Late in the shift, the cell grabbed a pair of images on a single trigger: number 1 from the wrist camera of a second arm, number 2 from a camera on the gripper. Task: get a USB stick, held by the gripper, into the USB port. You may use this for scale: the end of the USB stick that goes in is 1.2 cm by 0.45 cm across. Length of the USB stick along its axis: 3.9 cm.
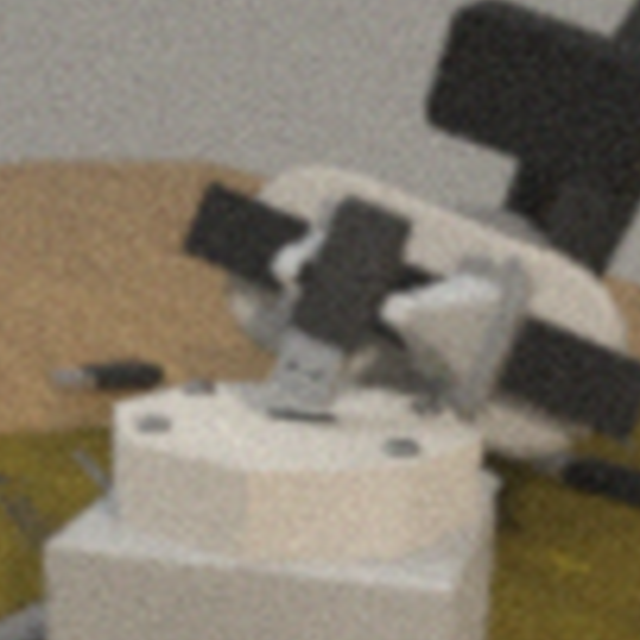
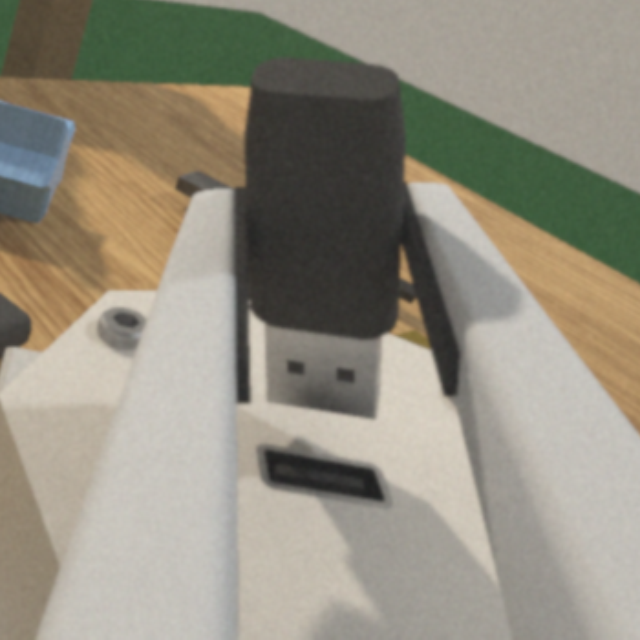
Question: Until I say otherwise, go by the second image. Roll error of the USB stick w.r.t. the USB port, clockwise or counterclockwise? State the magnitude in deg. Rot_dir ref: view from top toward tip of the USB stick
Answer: 18° clockwise
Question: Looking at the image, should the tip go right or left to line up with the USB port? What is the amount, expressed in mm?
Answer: 2.5 mm right
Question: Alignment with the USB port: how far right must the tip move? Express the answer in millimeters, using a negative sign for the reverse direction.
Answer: 2.5
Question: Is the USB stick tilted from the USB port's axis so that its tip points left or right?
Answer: Right
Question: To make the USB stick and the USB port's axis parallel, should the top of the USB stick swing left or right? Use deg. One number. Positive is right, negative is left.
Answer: 13
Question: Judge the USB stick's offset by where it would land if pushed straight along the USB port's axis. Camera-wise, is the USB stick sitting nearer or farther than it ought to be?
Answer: farther
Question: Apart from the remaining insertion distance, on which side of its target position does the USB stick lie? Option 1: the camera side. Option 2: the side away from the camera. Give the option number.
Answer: 2
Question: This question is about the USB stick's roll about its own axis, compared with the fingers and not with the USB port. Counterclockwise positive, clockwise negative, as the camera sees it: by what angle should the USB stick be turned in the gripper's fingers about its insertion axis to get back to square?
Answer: 14°
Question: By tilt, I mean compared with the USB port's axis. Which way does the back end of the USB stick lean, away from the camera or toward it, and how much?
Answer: Toward the camera, 18 degrees.
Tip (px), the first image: (297, 399)
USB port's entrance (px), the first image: (302, 417)
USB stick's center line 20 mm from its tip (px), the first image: (340, 300)
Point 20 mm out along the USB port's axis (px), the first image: (307, 313)
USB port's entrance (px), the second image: (323, 475)
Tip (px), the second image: (323, 396)
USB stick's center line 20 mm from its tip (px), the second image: (324, 244)
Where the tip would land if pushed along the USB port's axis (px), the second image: (311, 435)
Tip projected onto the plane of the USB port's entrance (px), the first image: (296, 425)
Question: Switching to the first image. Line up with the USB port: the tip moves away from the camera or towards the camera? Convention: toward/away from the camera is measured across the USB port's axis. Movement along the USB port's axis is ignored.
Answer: Away
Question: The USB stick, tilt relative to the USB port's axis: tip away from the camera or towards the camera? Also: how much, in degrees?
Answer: 7° towards
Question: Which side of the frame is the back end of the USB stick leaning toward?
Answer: Right
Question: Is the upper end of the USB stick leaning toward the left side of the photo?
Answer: No
